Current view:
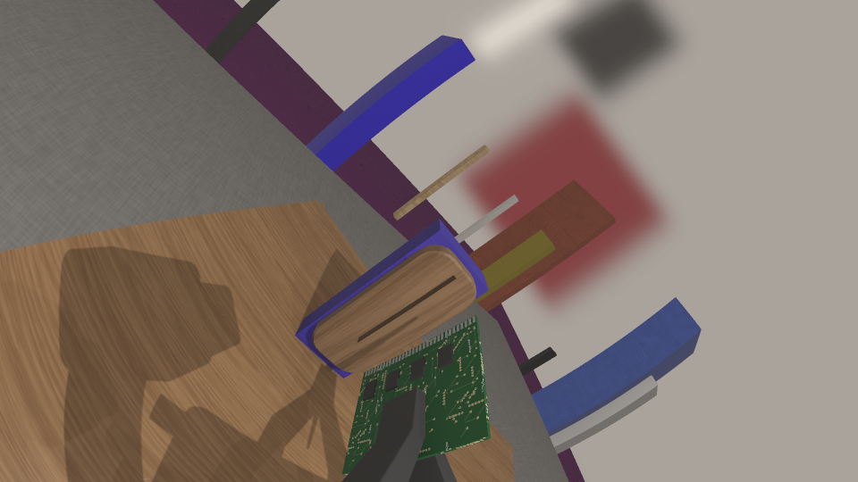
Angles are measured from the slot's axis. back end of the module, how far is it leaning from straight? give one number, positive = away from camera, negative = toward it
+7.3°

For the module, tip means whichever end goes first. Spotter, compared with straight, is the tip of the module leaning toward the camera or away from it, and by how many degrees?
Toward the camera, 7.3°

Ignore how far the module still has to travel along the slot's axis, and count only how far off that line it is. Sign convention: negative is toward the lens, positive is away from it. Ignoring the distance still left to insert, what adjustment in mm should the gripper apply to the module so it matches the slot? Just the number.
-2.8

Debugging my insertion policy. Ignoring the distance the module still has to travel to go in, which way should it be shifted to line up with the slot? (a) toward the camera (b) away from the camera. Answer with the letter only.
a

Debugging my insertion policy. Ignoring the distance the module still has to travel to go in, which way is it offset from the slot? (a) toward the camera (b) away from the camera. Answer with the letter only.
b

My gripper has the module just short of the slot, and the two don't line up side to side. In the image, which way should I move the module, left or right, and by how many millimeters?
Left, 8.0 mm

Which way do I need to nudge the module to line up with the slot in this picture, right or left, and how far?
Left, 8.0 mm

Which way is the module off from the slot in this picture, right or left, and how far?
Right, 8.0 mm
